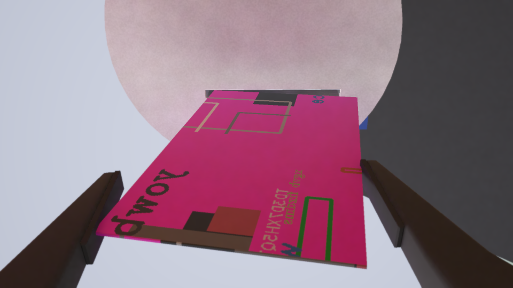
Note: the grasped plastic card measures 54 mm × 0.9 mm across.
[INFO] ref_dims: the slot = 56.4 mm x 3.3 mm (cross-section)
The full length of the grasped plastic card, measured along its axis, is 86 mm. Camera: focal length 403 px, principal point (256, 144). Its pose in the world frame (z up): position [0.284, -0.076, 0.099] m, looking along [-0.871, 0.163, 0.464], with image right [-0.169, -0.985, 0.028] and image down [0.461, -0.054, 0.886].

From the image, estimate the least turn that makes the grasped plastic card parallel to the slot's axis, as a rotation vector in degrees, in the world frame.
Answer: [0, 0, -8]
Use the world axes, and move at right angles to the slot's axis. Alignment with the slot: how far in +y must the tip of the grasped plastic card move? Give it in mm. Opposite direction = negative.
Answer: 5
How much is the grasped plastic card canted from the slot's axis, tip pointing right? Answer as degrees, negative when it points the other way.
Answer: 8
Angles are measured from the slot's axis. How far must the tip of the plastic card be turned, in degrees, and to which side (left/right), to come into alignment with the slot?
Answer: 8 degrees, left
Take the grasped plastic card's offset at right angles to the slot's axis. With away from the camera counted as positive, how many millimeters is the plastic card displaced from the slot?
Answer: -6 mm
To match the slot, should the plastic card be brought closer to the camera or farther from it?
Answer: Farther
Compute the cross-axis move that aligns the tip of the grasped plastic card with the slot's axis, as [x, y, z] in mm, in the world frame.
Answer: [0.5, 4.7, 5.9]
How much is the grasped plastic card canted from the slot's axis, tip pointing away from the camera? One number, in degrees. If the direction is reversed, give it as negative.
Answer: 0
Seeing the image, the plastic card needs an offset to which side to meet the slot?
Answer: The left
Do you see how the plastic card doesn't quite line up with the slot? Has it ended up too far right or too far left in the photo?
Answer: It's ended up too far right.
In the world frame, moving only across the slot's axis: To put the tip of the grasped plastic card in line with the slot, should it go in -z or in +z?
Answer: +z
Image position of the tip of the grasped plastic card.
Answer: (283, 94)
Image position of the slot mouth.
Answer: (272, 93)
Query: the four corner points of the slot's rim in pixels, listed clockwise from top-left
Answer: (205, 90), (340, 89), (339, 96), (206, 97)
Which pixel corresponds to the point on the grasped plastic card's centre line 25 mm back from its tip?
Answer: (272, 121)
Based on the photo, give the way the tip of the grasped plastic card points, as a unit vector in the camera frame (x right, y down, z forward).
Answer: [0.20, -0.45, 0.87]
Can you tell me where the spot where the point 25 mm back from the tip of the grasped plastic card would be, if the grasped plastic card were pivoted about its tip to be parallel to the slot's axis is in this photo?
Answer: (283, 122)
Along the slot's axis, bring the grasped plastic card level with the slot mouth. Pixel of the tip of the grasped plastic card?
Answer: (283, 80)
